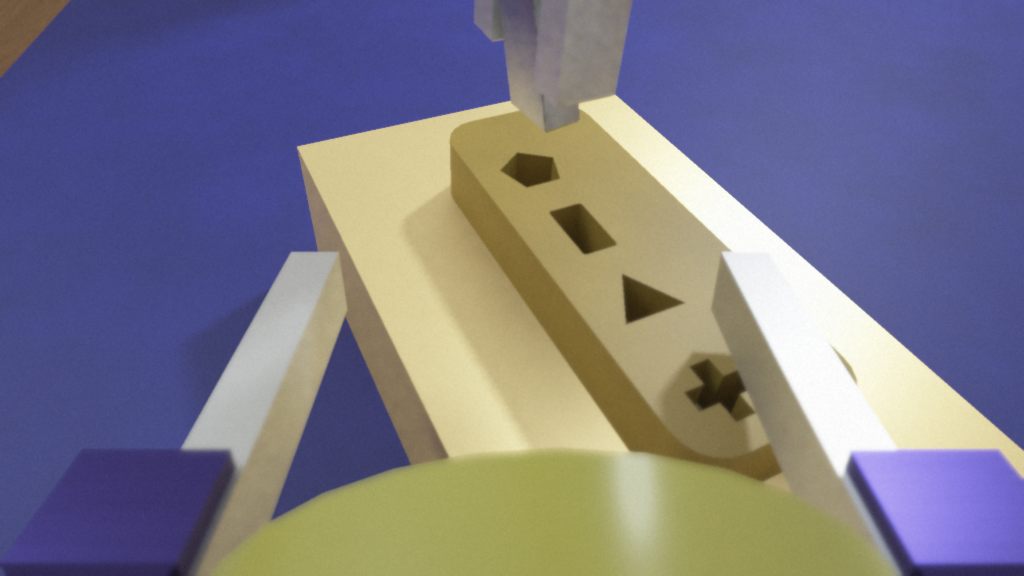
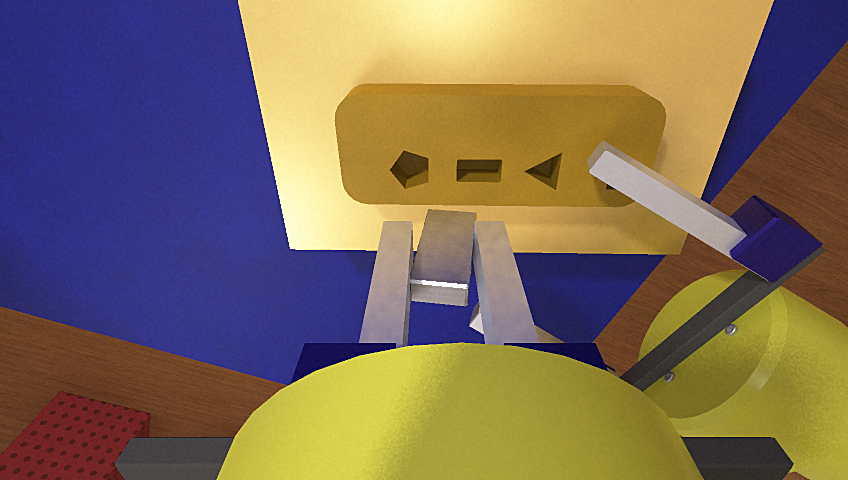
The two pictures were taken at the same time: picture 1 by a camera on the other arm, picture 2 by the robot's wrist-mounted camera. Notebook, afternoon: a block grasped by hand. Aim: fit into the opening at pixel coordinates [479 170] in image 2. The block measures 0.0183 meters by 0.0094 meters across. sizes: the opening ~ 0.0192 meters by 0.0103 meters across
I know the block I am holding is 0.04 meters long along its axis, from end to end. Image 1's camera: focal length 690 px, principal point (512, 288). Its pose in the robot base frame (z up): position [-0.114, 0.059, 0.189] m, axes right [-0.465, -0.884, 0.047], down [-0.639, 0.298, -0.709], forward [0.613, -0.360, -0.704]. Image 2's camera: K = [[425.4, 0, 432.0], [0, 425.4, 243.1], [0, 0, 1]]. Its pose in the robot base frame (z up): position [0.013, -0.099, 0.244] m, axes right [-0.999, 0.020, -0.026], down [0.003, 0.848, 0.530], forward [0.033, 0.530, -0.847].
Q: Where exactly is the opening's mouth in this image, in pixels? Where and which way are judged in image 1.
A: (582, 227)
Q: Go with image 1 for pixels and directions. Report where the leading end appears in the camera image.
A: (544, 113)
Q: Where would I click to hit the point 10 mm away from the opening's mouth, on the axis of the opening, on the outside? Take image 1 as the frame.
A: (587, 197)
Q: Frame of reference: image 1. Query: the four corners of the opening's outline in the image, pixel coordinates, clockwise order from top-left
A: (548, 211), (580, 202), (618, 244), (584, 255)
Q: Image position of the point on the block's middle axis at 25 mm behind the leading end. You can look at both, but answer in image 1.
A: (535, 9)
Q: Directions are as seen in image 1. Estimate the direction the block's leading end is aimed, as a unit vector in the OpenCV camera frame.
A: [0.11, 0.74, 0.66]
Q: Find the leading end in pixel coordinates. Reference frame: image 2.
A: (452, 219)
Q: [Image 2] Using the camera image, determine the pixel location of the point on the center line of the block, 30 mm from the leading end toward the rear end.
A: (442, 272)
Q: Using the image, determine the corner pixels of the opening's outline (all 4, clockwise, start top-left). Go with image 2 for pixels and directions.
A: (456, 159), (502, 159), (500, 182), (456, 181)
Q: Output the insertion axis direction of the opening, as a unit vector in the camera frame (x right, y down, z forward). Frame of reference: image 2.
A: [0.03, -0.53, 0.85]
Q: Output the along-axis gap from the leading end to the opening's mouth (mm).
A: 29 mm
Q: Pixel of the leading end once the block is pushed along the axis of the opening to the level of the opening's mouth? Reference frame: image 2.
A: (451, 187)
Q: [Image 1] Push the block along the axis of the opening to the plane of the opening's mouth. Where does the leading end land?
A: (535, 209)
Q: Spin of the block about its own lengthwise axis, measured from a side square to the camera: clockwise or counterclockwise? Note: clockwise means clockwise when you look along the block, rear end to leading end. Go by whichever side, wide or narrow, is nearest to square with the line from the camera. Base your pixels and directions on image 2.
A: Counterclockwise
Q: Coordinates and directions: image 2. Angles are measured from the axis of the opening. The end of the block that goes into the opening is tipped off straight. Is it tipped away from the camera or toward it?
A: toward
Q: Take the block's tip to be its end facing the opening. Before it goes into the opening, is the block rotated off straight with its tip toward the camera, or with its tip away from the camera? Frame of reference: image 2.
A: It's rotated with its tip toward the camera.
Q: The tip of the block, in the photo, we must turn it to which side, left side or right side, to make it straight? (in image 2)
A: left
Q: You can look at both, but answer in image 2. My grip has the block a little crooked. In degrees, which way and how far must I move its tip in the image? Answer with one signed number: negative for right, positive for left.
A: 8°
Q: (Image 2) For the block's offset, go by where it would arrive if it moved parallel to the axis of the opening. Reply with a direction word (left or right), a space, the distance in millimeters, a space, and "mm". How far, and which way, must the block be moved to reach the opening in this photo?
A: right 13 mm
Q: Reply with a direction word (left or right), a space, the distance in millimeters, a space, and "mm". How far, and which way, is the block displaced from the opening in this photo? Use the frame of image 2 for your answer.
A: left 13 mm
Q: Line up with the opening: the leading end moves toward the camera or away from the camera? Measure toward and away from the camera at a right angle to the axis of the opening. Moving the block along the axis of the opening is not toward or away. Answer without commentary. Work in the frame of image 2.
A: Toward
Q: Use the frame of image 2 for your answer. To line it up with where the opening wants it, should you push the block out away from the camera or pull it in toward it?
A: Pull in
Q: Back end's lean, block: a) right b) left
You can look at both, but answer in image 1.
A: b
